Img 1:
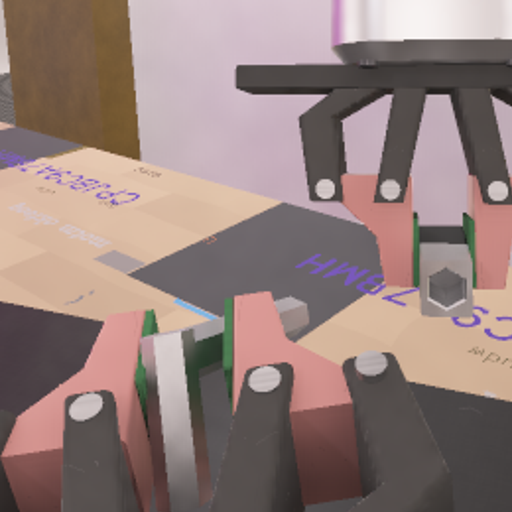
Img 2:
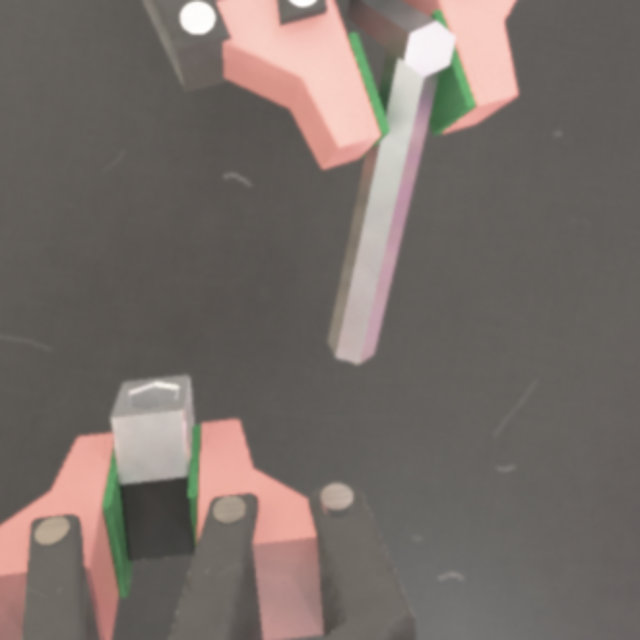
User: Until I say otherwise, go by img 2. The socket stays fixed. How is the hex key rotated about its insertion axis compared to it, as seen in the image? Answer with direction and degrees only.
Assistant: counterclockwise 13 degrees
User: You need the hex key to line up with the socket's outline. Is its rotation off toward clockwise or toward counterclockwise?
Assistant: It's off toward counterclockwise.
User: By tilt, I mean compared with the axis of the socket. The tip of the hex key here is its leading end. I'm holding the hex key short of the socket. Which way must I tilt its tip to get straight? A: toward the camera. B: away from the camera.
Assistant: A
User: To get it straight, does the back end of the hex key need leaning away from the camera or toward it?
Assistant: Away from the camera
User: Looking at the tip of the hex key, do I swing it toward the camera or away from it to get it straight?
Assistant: Toward
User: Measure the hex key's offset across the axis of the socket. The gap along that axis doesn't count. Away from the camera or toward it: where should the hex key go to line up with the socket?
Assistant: Toward it
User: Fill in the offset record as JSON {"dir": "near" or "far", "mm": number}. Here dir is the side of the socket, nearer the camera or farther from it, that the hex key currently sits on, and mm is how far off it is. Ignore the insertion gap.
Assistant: {"dir": "far", "mm": 6}
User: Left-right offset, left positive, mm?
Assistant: -34 mm
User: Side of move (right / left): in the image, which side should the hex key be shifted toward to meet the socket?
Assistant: Left
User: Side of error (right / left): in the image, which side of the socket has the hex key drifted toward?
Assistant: Right
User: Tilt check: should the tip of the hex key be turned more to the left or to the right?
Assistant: right
